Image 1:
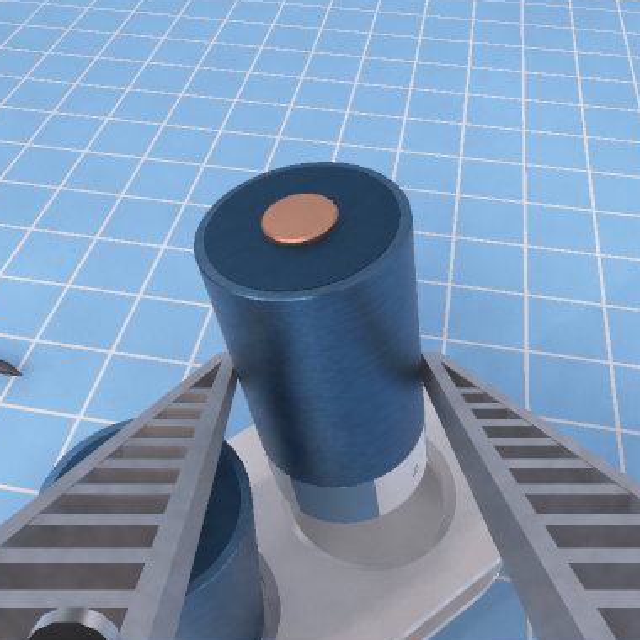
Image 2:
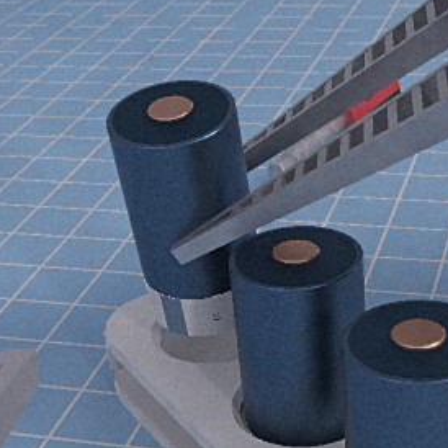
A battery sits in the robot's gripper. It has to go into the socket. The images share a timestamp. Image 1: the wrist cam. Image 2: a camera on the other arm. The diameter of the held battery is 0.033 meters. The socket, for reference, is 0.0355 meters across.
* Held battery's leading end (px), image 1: (348, 454)
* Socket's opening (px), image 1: (367, 486)
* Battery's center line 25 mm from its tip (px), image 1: (332, 378)
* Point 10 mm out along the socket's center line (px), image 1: (370, 462)
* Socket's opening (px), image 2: (217, 326)
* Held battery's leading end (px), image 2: (208, 299)
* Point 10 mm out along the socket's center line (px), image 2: (213, 297)
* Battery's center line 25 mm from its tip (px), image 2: (194, 228)
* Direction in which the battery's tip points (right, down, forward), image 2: [0.11, 0.74, 0.67]
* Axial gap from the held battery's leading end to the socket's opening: 12.3 mm
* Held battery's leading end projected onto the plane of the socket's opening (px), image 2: (213, 335)
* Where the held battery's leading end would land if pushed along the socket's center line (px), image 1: (345, 483)
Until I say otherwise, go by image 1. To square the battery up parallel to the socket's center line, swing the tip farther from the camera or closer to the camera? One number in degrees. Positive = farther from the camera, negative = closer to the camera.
+1
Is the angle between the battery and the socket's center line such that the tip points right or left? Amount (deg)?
10° right
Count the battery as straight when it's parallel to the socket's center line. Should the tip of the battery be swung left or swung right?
It should be swung left.
